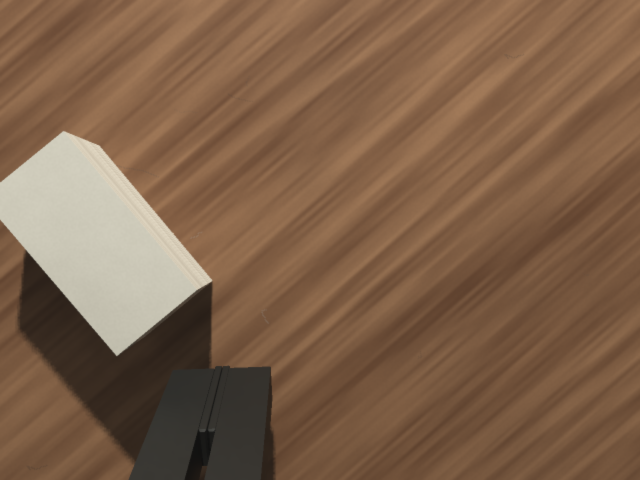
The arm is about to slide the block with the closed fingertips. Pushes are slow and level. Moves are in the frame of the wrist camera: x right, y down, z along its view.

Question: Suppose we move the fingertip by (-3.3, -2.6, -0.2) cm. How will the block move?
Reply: It slides, and turns clockwise by about 30° (seen from above).
